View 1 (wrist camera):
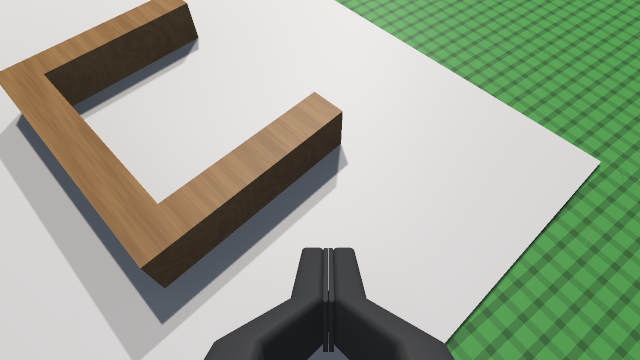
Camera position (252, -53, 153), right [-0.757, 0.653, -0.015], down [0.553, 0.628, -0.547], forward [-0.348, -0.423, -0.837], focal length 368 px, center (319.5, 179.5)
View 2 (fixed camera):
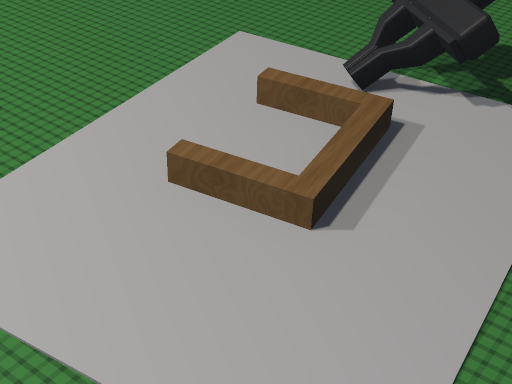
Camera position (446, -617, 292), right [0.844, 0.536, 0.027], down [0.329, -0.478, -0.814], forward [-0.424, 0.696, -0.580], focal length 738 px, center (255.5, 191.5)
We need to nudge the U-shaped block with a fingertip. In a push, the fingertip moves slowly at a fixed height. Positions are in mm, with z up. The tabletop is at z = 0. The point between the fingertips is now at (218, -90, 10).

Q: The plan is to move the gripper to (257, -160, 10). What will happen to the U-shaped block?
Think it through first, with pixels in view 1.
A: The push goes from (328, 270) to (157, 211).
In view 1, it goes mostly left.
The center of mass is at (142, 125).
The push's line passes below the center of mass.
Pushing left, below the center of mass, turns it clockwise.
Answer: It slides, and turns clockwise by about 10° (seen from above).
